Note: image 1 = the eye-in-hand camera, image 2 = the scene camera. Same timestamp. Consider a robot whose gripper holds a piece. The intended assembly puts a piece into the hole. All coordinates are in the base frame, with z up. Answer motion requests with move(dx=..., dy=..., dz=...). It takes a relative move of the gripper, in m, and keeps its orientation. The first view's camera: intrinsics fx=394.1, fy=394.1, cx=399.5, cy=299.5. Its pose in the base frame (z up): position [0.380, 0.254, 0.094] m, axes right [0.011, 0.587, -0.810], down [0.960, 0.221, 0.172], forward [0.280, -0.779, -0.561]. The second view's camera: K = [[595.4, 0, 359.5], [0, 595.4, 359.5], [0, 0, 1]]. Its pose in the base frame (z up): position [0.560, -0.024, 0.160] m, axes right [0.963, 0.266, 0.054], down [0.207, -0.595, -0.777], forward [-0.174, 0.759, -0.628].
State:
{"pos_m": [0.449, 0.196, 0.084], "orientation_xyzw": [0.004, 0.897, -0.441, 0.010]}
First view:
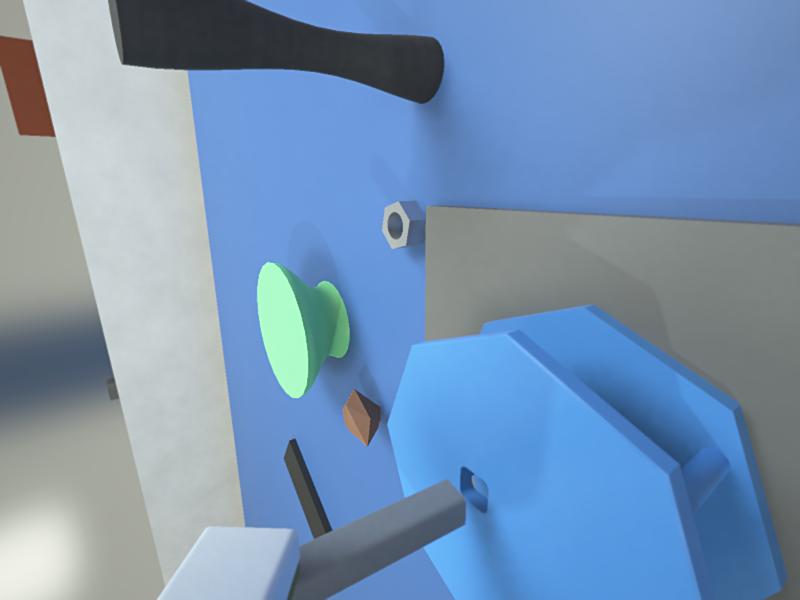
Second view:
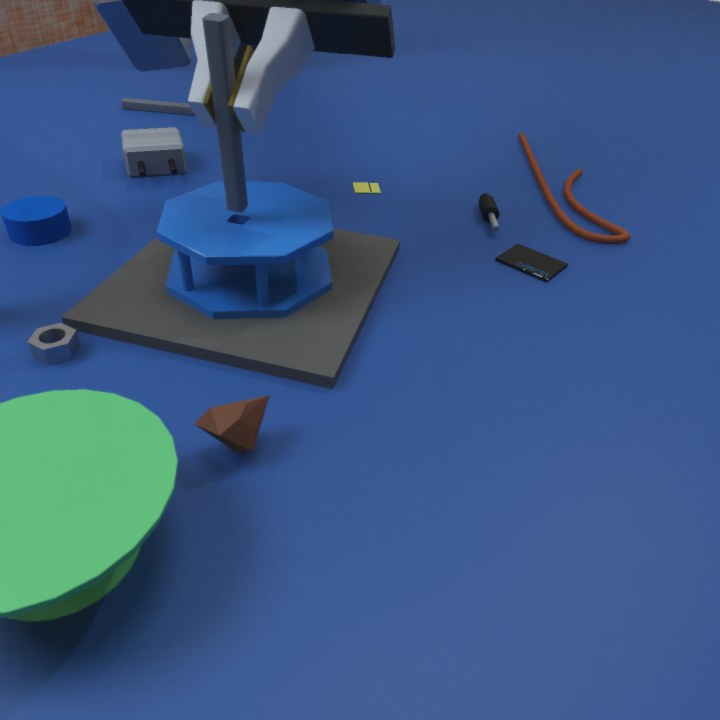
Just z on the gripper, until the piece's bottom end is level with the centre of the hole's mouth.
move(dx=0.000, dy=0.000, dz=-0.006)
